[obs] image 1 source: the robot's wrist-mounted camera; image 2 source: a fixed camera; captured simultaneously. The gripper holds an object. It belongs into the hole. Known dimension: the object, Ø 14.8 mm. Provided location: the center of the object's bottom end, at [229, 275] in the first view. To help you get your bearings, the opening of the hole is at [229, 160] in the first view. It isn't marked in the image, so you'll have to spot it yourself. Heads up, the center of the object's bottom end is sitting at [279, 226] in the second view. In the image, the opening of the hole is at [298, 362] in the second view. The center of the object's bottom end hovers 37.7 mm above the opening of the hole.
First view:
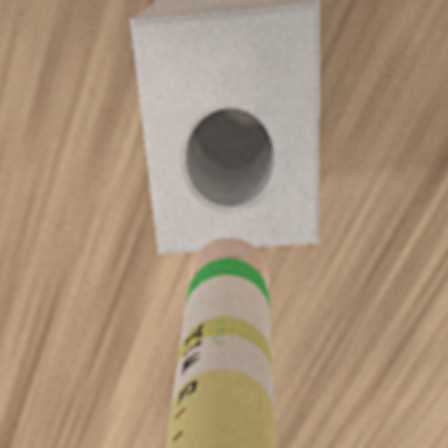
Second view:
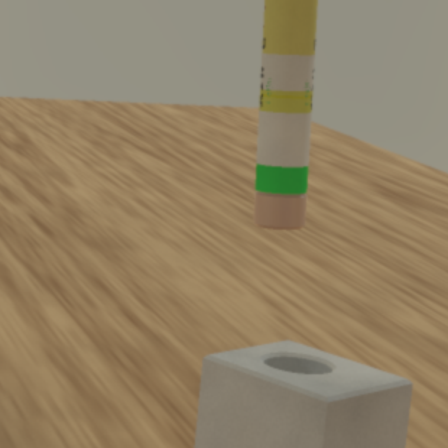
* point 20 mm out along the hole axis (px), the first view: [227, 183]
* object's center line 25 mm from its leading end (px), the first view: [226, 335]
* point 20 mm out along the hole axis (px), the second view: [305, 295]
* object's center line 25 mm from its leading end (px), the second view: [283, 140]
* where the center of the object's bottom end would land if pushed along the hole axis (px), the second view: [266, 351]
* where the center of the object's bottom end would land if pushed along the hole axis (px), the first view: [232, 218]

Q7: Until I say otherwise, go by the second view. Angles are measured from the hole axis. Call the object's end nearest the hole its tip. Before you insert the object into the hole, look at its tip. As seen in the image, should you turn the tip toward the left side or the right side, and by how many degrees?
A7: The left side, 3 degrees

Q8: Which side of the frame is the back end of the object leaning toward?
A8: Left

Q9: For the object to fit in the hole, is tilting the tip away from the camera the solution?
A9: Yes

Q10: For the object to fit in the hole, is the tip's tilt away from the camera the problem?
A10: No

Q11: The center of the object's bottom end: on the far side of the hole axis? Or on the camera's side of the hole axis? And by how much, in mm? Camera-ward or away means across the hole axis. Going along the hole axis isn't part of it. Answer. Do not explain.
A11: 7.7 mm to the far side

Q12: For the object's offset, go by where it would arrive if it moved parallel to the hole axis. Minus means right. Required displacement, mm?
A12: -9.2 mm

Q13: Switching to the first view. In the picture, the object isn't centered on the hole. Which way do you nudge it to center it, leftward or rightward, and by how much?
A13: Leftward, 0.7 mm

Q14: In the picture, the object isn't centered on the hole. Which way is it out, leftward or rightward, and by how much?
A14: Rightward, 0.7 mm

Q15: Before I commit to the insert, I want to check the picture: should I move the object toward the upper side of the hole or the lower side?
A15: Move it toward the upper side in the picture.

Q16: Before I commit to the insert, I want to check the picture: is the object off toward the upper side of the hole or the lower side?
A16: It's off toward the lower side in the picture.
